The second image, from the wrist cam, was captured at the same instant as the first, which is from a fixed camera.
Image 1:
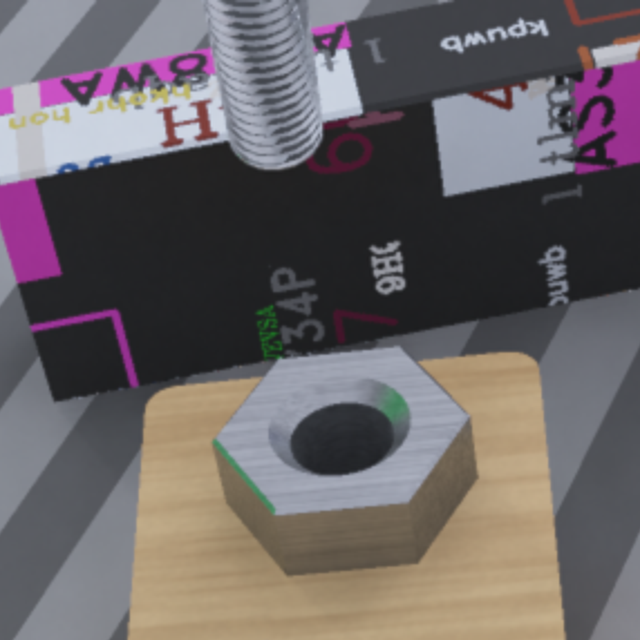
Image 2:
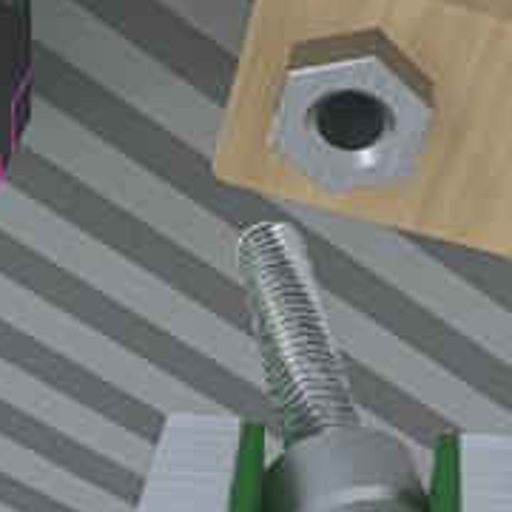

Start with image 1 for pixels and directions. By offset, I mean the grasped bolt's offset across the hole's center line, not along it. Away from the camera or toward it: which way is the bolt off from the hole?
away
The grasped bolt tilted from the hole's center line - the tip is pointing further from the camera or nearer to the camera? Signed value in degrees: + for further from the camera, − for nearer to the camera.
16
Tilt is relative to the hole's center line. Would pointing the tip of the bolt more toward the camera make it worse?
No
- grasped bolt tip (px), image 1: [276, 133]
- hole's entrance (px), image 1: [339, 425]
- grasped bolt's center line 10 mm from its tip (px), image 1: [263, 54]
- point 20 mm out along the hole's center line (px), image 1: [307, 248]
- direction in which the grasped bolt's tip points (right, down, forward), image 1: [0.08, 0.44, 0.90]
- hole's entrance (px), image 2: [349, 129]
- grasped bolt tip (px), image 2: [268, 245]
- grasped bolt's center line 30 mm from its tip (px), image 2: [322, 438]
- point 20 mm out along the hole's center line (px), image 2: [340, 219]
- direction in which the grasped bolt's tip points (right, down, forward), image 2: [-0.26, -0.60, 0.76]
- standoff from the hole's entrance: 26.0 mm
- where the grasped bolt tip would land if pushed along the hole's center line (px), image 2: [290, 124]
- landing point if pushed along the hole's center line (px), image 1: [320, 368]
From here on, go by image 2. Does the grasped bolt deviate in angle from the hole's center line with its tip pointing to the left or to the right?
left
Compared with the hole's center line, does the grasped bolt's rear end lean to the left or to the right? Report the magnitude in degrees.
right, 16°
